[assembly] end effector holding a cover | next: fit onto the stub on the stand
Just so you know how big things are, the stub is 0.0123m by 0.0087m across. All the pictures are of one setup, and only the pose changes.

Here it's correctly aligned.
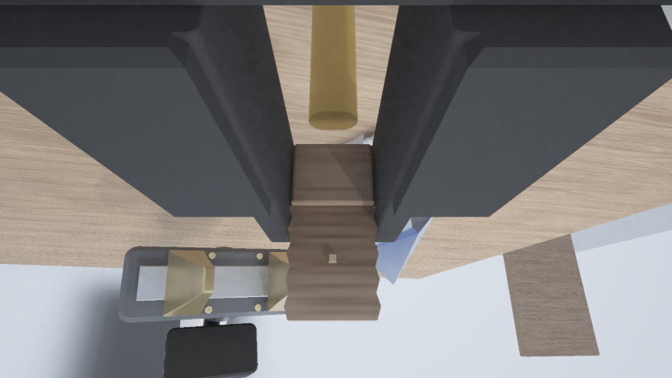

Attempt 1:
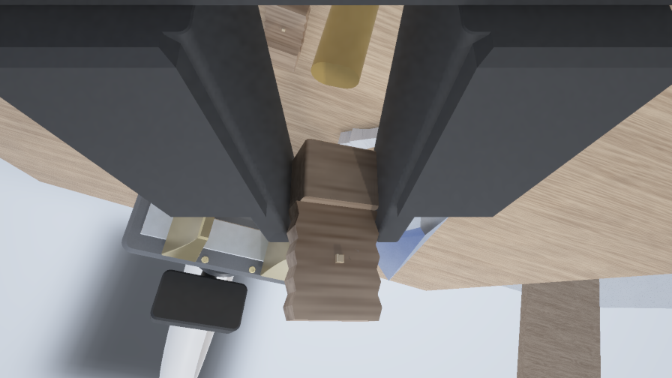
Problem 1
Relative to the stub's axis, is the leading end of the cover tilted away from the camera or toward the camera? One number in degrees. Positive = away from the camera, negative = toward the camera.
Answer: 3
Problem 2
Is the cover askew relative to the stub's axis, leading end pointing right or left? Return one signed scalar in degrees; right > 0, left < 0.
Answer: -13
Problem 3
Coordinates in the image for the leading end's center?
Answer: (333, 157)
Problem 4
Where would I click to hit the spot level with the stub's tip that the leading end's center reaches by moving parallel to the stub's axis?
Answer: (350, 92)
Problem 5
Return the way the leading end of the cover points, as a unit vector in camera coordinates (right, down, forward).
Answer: [0.00, -0.93, 0.37]

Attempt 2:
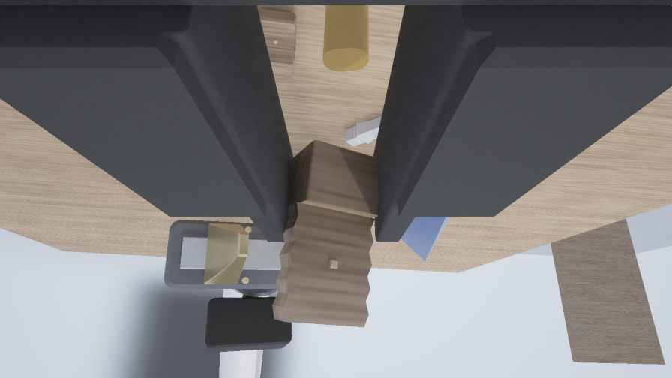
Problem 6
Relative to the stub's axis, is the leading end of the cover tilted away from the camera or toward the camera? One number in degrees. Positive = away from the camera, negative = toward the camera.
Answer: -4
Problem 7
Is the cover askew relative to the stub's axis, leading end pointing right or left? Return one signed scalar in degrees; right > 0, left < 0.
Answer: 4
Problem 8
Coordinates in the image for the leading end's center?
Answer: (336, 158)
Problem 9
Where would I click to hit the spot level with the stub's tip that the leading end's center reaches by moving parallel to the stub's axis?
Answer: (339, 61)
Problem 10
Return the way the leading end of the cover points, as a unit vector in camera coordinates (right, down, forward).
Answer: [0.09, -0.95, 0.30]

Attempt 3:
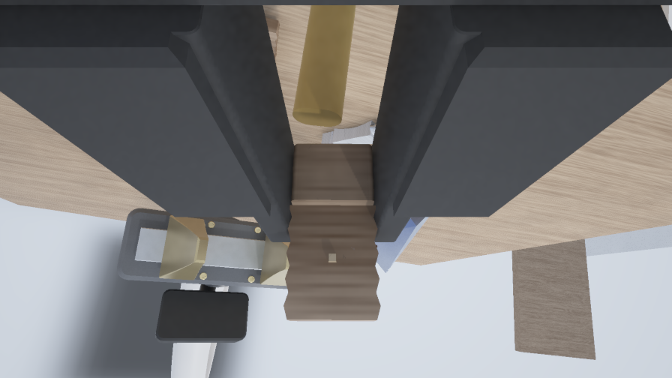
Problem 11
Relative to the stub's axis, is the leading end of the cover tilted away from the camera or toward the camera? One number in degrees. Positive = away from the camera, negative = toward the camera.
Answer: 5
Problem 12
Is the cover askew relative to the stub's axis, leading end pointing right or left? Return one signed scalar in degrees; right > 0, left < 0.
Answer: -6
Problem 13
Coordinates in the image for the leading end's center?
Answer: (333, 157)
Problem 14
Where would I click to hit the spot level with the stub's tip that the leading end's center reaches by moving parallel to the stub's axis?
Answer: (337, 121)
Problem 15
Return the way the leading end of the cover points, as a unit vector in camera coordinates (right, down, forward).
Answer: [0.00, -0.93, 0.37]

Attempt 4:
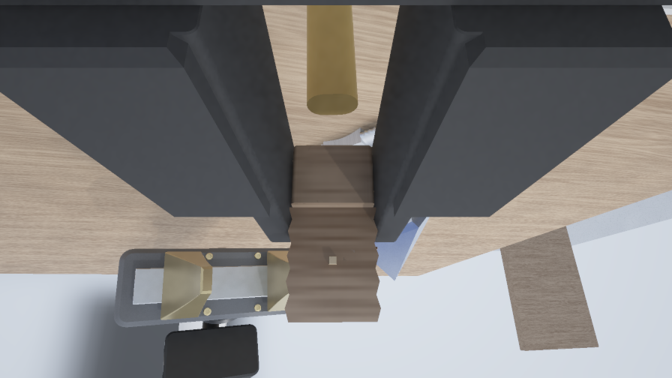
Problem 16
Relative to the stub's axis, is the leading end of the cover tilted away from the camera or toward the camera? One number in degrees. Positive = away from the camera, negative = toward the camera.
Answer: -2
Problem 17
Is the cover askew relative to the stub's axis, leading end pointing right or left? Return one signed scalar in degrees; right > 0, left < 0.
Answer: 2
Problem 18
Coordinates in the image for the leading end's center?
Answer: (332, 157)
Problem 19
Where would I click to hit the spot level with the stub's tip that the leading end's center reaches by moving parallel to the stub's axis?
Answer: (331, 116)
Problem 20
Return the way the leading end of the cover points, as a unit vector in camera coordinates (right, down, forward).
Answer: [0.00, -0.94, 0.34]

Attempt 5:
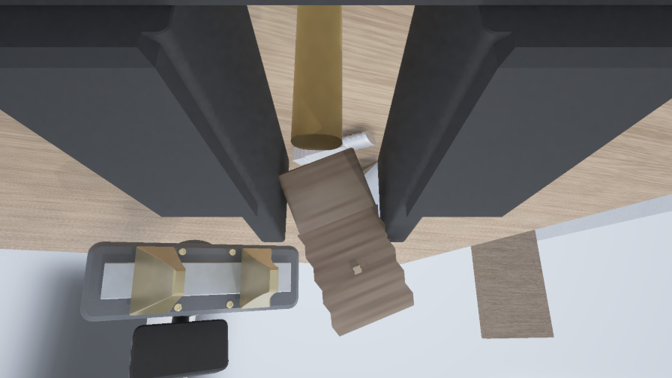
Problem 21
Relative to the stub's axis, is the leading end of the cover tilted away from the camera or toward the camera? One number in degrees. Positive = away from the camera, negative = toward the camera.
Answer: -14
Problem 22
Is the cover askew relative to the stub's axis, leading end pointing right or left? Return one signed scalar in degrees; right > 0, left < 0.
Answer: -22
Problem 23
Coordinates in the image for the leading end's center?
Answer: (315, 165)
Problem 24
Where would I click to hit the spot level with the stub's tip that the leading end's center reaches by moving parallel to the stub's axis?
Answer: (316, 142)
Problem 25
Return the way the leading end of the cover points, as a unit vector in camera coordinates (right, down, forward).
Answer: [-0.36, -0.93, 0.06]

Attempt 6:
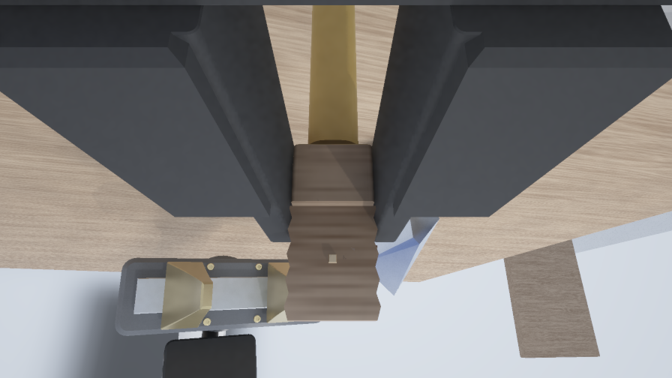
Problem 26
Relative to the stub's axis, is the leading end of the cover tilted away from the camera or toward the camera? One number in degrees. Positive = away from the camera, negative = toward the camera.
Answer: 0
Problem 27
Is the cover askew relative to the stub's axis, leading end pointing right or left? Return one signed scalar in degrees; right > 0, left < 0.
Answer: 0
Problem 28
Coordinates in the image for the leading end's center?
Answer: (333, 157)
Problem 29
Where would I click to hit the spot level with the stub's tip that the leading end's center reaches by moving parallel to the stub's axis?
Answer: (333, 148)
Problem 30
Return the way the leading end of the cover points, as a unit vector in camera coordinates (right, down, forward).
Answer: [0.00, -0.93, 0.36]

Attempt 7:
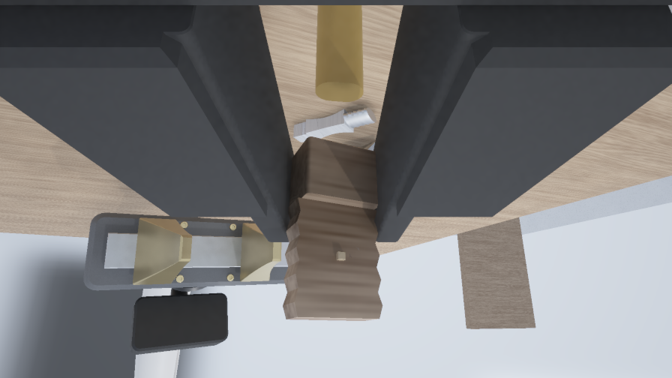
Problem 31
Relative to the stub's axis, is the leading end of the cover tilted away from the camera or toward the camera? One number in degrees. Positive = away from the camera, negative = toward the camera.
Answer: 6
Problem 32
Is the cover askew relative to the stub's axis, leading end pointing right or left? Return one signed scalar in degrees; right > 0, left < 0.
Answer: -1
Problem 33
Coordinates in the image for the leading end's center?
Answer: (331, 156)
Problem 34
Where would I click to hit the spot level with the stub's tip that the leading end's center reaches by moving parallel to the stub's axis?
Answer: (332, 94)
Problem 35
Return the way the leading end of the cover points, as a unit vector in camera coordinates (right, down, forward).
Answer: [-0.01, -0.92, 0.40]
